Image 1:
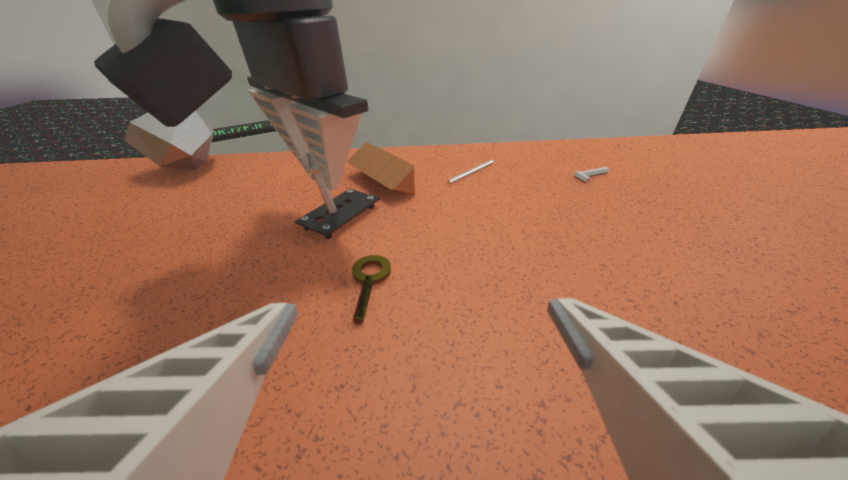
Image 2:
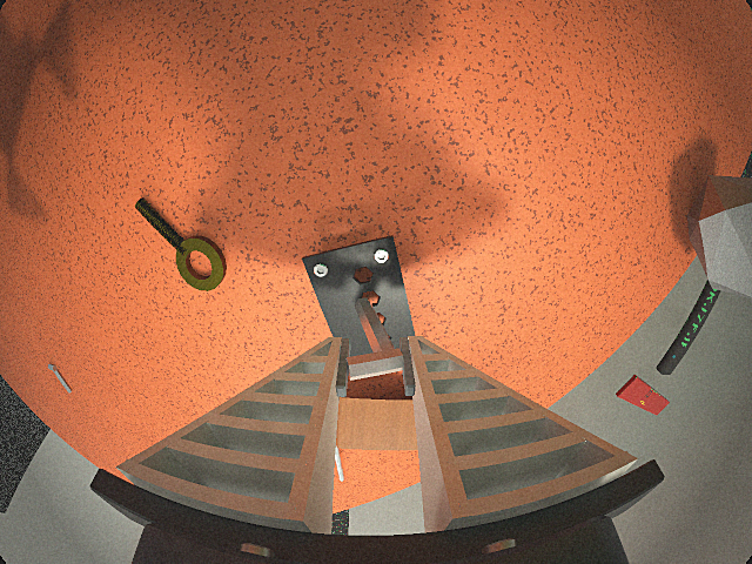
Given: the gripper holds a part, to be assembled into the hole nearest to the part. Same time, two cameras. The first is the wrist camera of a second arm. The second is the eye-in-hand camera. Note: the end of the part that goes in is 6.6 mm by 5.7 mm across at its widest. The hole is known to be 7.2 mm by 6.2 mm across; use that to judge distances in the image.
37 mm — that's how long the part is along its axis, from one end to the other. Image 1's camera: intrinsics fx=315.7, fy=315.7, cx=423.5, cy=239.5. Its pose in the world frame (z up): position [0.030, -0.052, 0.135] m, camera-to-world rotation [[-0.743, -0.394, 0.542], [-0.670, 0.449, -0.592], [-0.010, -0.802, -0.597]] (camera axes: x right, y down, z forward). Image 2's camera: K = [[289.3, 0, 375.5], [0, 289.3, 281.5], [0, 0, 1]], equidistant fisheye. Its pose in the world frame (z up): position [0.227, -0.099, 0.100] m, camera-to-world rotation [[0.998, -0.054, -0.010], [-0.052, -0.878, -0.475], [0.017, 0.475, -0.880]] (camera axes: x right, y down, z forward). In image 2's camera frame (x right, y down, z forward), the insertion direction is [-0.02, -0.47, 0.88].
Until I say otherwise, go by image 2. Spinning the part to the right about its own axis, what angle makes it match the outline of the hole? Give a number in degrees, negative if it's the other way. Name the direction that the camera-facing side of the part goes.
-13

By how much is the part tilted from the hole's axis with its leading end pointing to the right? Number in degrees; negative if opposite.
-14

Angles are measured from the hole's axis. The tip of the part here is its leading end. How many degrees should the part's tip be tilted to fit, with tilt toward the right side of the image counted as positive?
14°

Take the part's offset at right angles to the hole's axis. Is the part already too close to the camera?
No

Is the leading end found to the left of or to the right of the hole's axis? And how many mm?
Left, 2.8 mm

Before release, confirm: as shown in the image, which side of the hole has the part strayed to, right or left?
Left

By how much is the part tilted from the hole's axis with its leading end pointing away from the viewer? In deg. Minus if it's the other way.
3

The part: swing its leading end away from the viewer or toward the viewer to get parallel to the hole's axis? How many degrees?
Toward, 3°
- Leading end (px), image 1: (332, 212)
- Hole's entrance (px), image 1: (329, 212)
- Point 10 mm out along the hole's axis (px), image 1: (326, 201)
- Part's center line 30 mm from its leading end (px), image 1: (318, 174)
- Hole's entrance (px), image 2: (370, 299)
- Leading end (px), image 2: (362, 304)
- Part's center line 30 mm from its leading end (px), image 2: (385, 354)
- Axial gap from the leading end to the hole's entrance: 0.9 mm
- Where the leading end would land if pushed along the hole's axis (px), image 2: (362, 303)
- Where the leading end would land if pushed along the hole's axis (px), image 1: (333, 213)
